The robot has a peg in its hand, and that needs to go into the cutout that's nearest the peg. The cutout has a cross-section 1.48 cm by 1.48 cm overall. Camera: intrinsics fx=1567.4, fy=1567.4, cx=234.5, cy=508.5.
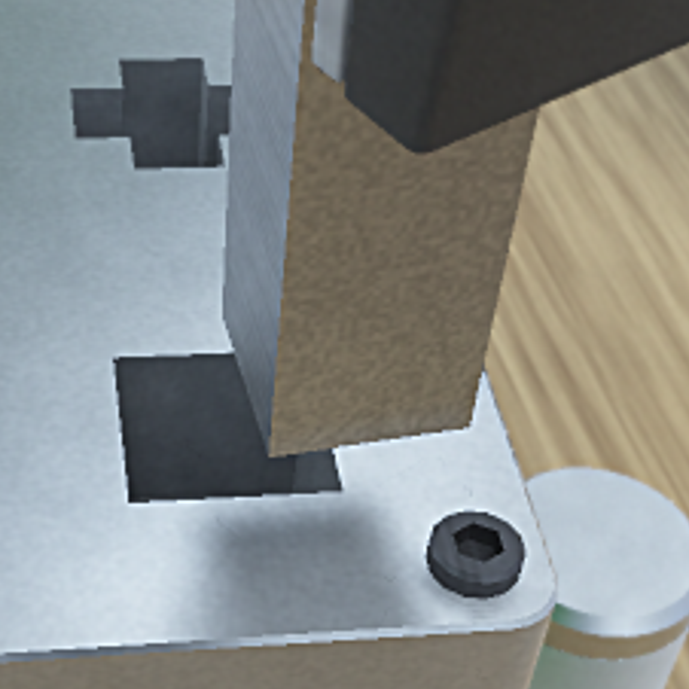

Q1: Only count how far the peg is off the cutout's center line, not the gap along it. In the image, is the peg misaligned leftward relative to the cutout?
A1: No

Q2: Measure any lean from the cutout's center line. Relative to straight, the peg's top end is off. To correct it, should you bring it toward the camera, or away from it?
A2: away

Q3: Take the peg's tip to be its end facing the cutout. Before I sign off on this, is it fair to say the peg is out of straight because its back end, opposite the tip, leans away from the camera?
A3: No

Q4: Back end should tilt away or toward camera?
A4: away

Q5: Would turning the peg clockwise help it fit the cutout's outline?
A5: Yes.

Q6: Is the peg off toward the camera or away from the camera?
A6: toward the camera

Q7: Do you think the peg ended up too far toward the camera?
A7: Yes

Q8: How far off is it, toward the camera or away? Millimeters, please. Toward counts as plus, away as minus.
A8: +4.3 mm
